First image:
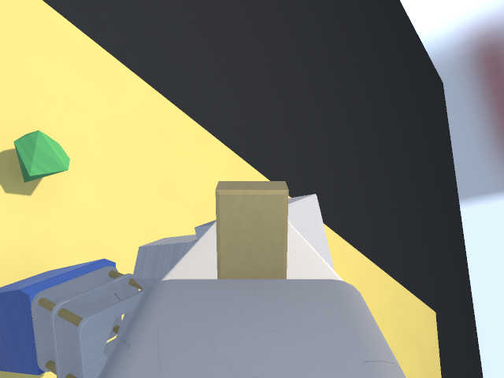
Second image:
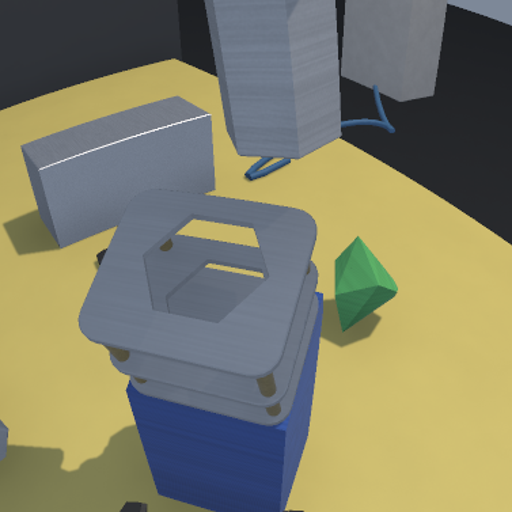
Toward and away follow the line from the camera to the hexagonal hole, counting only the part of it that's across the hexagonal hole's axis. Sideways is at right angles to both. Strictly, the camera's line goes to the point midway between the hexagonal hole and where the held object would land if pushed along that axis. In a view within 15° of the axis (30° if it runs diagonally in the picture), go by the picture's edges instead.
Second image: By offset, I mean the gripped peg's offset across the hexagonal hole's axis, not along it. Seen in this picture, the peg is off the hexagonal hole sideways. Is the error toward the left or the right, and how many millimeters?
Toward the right, 30 mm
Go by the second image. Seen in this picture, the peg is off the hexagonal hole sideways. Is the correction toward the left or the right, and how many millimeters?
Toward the left, 30 mm
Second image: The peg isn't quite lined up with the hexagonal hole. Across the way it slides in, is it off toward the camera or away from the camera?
away
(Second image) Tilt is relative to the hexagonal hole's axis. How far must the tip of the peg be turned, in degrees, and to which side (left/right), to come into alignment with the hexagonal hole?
3 degrees, right
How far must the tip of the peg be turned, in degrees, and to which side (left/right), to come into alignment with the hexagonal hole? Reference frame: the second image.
3 degrees, right
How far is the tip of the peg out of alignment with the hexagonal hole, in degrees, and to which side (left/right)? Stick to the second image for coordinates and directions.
3 degrees, left
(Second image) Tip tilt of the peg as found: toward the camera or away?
As found, the tip is tilted 18° toward the camera.
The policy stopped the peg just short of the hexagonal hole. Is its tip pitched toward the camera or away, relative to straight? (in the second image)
Its tip is pitched toward the camera.
